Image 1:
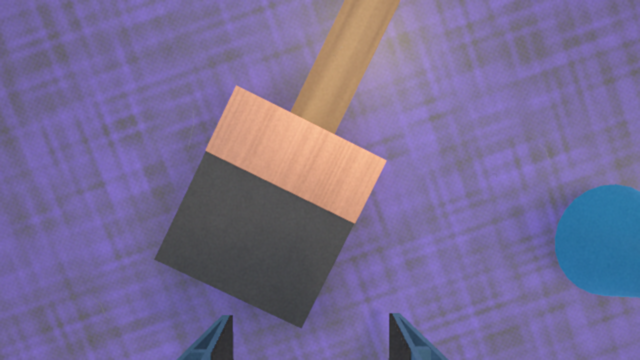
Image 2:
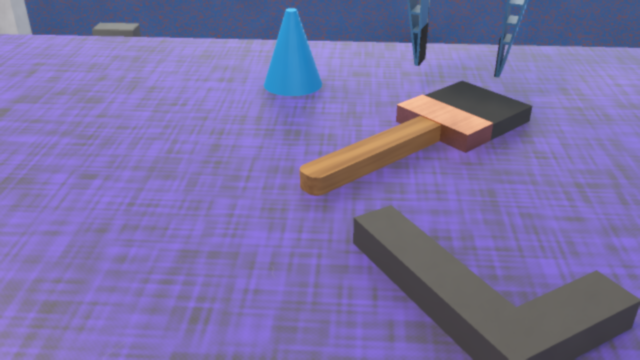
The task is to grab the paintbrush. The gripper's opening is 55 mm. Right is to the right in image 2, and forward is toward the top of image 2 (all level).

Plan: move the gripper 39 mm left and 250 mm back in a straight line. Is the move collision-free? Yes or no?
Yes
